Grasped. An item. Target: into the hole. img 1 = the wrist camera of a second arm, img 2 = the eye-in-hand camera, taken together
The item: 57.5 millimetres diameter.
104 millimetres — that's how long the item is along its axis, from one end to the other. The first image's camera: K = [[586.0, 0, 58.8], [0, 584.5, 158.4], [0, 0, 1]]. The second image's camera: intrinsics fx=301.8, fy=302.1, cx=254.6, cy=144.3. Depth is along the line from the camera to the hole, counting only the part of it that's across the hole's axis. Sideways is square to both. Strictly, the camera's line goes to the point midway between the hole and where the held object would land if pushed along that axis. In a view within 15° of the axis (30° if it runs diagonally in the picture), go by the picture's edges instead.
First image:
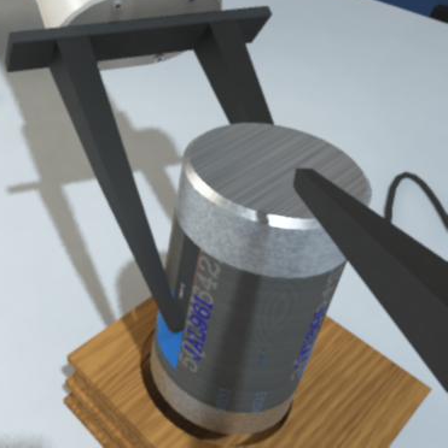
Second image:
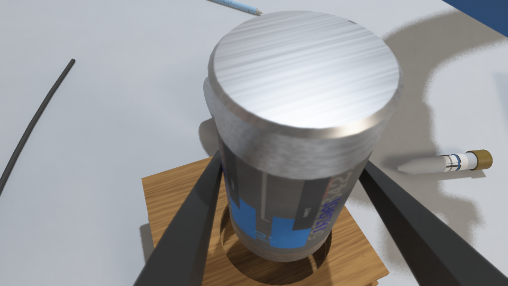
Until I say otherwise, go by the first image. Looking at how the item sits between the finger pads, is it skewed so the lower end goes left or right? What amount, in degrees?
0.0°
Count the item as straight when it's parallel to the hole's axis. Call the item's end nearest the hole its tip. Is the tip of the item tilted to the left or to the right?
The tip is tilted to the right.
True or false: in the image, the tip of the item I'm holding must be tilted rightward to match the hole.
False
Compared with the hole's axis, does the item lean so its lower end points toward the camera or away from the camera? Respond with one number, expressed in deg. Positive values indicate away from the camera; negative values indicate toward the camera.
-1.9
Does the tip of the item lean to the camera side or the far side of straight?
It leans to the camera side, by 1.9°.
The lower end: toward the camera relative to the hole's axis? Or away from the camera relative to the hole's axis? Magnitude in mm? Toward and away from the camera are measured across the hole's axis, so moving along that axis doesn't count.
Toward, 5 mm
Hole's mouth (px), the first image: (215, 372)
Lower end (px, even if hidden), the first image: (219, 372)
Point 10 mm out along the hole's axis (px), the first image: (219, 358)
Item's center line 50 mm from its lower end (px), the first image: (242, 286)
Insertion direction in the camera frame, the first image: [-0.04, 0.80, 0.60]
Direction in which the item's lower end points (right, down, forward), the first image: [-0.02, 0.83, 0.55]
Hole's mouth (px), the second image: (275, 226)
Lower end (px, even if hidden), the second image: (280, 211)
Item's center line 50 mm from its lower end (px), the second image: (288, 161)
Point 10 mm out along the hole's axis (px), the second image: (276, 218)
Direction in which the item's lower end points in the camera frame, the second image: [0.00, 0.60, 0.80]
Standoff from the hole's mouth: 9 mm
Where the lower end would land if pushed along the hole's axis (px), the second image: (279, 218)
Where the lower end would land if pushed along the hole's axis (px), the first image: (215, 384)
